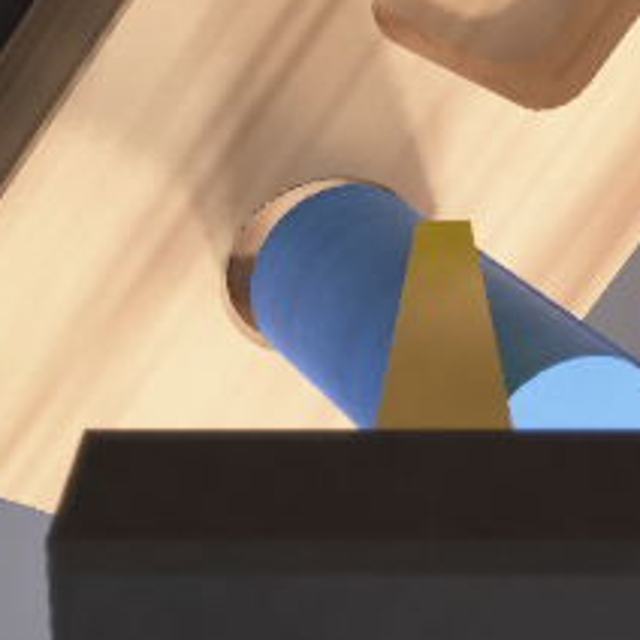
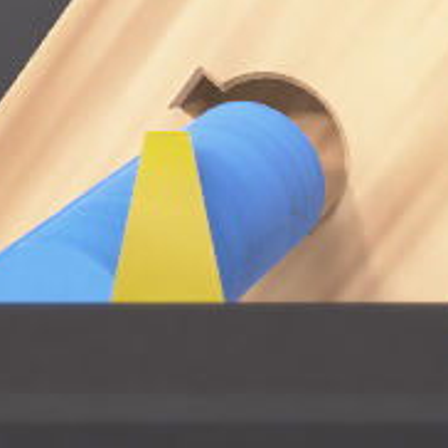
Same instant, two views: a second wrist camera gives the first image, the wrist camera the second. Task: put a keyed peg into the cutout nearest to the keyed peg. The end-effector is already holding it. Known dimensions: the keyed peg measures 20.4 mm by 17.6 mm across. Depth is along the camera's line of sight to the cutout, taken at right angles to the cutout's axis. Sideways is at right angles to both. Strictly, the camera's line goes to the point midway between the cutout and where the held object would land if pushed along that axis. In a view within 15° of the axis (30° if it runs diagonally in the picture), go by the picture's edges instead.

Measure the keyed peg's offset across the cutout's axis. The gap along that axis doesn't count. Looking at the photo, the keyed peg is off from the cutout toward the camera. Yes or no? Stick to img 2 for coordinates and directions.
No
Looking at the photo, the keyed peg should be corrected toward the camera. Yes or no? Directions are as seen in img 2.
Yes
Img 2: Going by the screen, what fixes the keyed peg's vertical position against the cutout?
Bring it higher
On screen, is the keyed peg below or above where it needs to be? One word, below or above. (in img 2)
below
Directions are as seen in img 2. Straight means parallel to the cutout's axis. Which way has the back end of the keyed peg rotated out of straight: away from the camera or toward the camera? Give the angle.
Away from the camera, 12°
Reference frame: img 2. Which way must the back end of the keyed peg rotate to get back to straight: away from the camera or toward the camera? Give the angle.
Toward the camera, 12°
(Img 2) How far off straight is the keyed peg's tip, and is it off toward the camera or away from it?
12°, toward the camera
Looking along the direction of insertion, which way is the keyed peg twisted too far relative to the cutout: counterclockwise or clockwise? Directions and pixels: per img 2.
counterclockwise
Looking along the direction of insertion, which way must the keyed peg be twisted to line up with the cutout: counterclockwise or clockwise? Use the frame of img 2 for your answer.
clockwise
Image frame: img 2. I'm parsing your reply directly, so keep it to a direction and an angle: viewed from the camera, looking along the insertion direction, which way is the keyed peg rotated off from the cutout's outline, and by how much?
counterclockwise 32°
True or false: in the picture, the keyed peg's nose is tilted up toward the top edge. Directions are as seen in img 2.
True
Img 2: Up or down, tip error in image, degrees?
Up 6°
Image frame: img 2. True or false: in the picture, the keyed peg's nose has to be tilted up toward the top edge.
False
